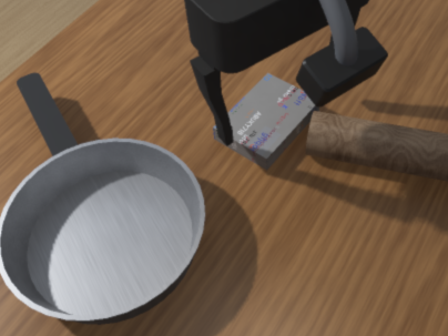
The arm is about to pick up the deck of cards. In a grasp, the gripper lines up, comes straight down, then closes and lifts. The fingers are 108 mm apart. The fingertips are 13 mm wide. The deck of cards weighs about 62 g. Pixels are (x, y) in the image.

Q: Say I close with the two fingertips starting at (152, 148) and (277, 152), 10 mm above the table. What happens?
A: A finger hits the deck of cards on the way in.
